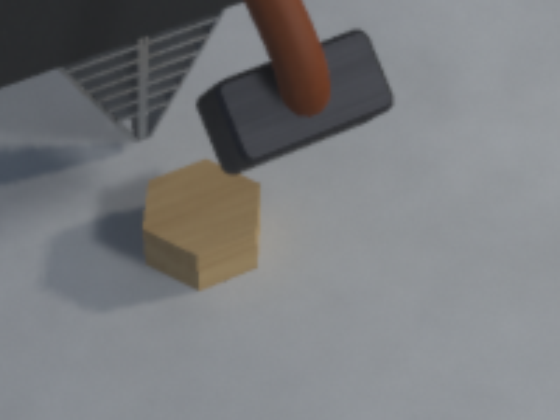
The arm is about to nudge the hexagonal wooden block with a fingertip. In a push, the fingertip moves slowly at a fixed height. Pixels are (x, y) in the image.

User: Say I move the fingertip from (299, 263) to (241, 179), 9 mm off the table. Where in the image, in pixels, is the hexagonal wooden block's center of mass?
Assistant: (202, 224)

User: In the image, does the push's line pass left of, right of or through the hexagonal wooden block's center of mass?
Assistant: Right of it

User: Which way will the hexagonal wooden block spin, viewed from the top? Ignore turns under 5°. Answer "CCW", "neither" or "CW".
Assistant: CCW
